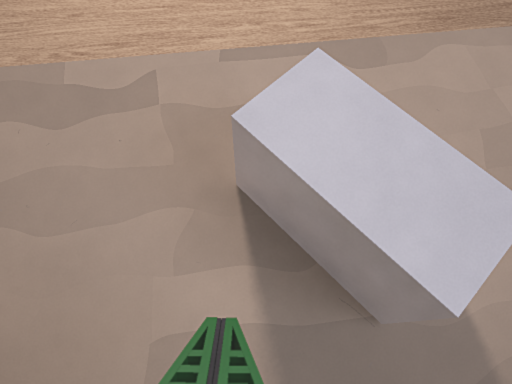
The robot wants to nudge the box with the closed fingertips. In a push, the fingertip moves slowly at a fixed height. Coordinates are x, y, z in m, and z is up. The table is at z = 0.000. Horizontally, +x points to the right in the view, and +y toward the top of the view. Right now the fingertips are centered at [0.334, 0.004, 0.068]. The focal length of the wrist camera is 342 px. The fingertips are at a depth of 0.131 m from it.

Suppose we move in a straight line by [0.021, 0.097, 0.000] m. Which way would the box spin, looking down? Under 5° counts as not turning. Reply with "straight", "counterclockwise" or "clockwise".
clockwise

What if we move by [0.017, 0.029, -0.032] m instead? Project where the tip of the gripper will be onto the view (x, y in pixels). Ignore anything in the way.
[262, 267]

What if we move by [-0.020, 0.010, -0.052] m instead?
[191, 311]

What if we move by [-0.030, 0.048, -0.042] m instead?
[175, 235]

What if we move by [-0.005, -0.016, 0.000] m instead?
[207, 377]

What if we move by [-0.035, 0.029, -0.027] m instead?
[155, 266]

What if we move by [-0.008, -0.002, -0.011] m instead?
[204, 334]

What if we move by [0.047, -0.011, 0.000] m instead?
[346, 362]

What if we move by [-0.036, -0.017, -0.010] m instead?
[130, 377]
